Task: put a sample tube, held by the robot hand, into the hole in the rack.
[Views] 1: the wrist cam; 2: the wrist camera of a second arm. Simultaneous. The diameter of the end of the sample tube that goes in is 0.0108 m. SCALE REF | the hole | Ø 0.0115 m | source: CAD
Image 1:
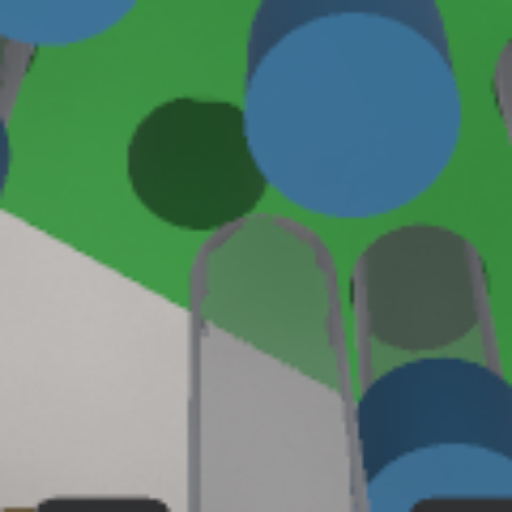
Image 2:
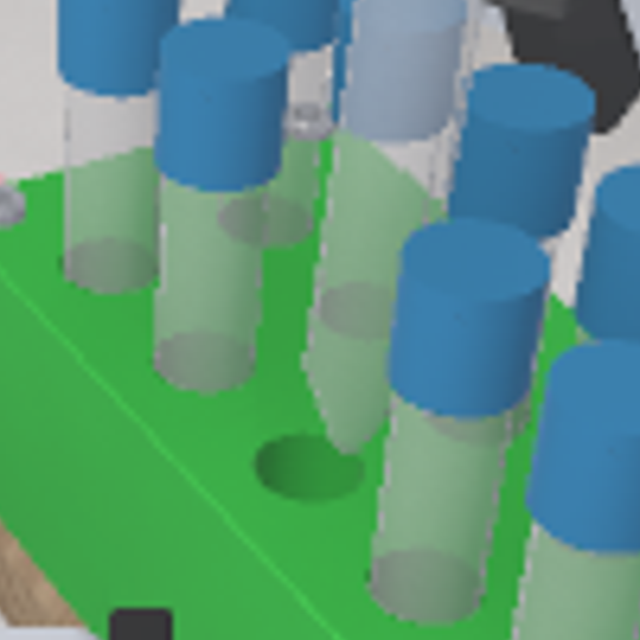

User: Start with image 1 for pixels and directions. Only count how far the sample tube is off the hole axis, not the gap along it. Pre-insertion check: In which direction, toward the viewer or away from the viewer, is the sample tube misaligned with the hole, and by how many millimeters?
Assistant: Away from the viewer, 2.5 mm
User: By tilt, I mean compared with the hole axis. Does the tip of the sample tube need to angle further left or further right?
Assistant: Further right
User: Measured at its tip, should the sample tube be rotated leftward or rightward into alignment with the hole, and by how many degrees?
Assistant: Rightward, 2°
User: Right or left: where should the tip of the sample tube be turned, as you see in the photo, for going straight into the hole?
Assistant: right
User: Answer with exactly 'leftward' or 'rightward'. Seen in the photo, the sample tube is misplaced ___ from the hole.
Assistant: rightward
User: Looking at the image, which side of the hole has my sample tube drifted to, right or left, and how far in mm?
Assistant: Right, 5.1 mm
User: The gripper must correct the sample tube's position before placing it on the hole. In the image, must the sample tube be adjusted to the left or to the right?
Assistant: To the left
